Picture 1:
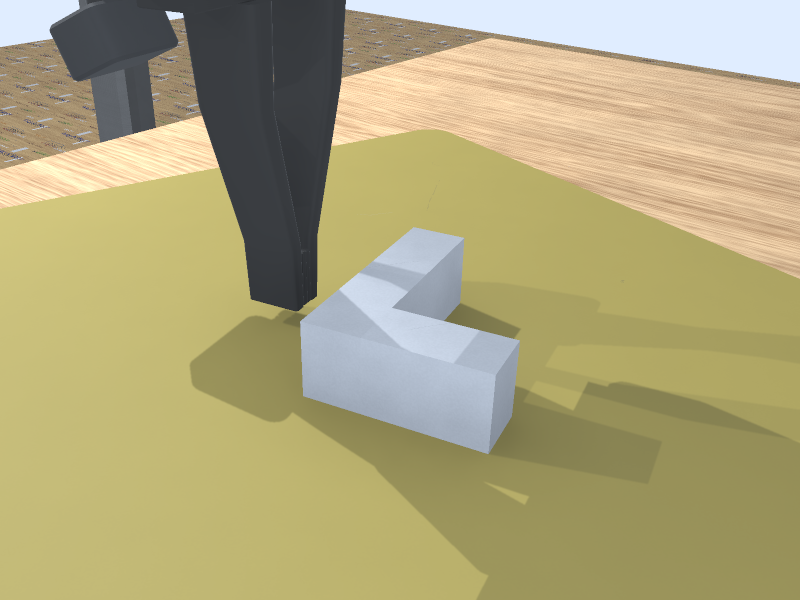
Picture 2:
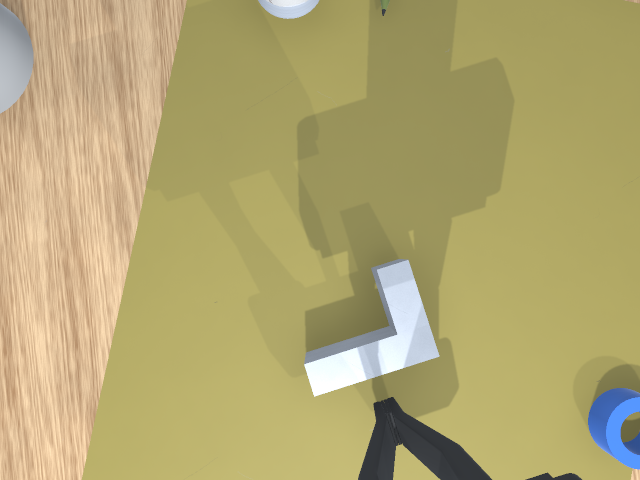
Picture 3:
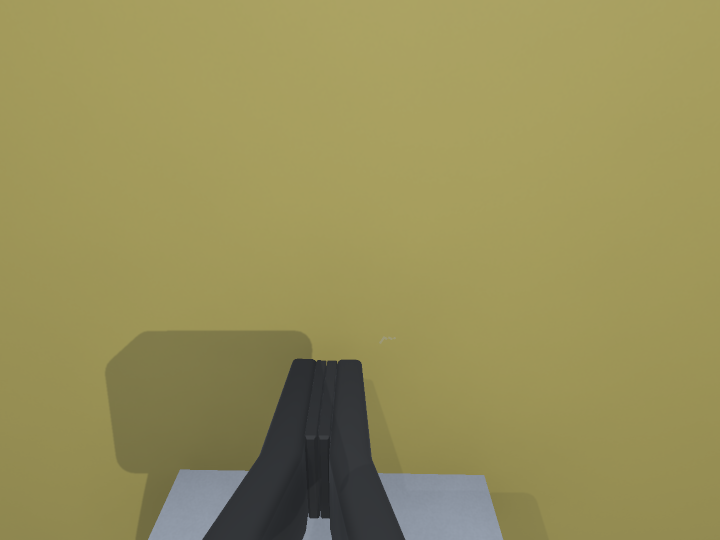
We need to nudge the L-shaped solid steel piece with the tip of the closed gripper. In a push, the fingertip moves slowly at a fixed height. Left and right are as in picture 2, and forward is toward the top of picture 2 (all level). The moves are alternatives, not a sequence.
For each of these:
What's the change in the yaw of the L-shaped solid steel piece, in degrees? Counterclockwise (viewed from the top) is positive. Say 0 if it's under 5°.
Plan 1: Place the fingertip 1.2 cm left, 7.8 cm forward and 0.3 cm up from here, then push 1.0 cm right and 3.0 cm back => 0
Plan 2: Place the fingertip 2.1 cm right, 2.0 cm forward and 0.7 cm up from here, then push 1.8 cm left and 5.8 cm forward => 35
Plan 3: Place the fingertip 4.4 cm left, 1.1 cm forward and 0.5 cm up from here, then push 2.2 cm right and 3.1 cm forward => -16
